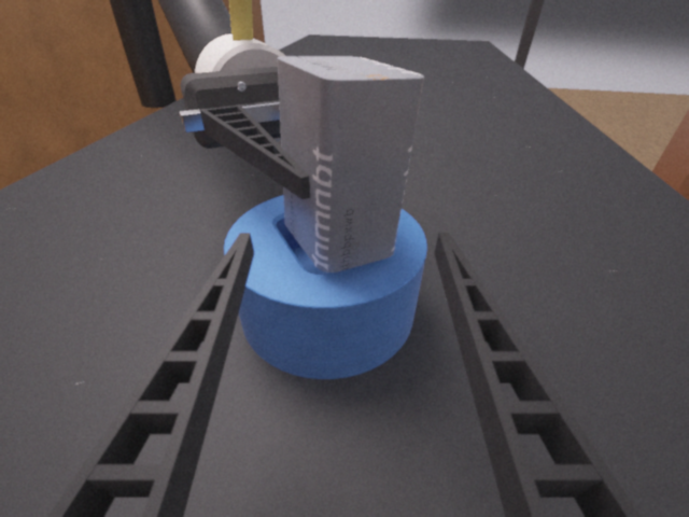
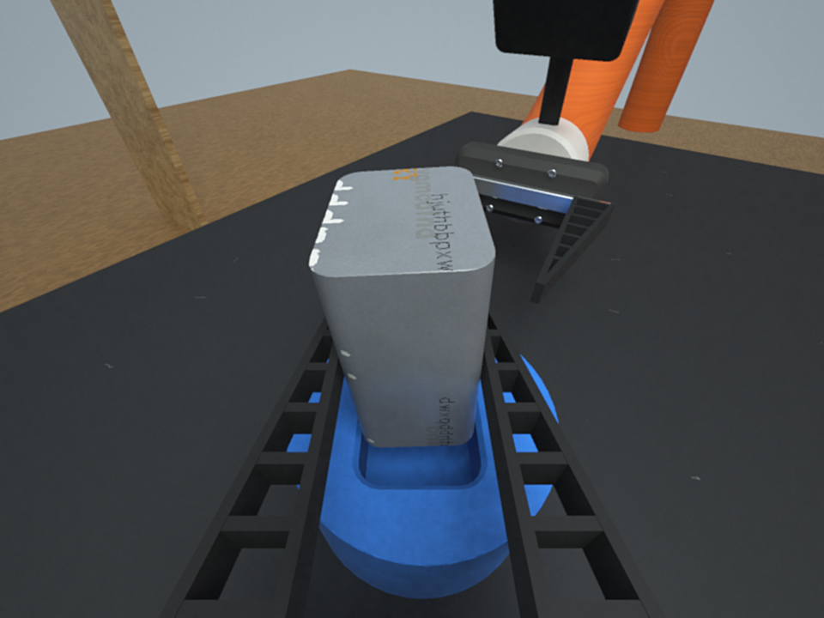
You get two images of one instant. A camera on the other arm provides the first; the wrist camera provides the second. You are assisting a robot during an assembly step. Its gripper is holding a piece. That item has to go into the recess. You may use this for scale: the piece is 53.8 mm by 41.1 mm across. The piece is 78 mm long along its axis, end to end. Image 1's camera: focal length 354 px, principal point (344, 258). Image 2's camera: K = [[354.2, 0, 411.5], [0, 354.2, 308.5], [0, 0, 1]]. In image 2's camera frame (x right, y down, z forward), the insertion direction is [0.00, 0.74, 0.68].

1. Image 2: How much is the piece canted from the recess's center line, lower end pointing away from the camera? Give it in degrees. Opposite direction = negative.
1.0

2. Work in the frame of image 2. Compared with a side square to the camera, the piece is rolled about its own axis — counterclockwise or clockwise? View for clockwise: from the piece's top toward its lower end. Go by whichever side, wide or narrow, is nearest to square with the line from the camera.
clockwise

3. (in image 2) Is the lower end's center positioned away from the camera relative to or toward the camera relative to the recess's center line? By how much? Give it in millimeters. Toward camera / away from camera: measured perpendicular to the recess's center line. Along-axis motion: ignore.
9.7 mm away
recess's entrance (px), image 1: (327, 233)
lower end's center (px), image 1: (336, 236)
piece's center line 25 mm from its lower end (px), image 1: (339, 191)
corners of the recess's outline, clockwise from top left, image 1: (271, 217), (340, 201), (391, 250), (311, 276)
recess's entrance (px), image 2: (419, 409)
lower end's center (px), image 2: (417, 383)
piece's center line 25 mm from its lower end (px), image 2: (414, 343)
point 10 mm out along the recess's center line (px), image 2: (419, 394)
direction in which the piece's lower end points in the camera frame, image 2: [0.06, 0.73, 0.69]
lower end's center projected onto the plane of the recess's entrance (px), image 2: (417, 388)
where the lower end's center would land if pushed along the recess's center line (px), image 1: (336, 242)
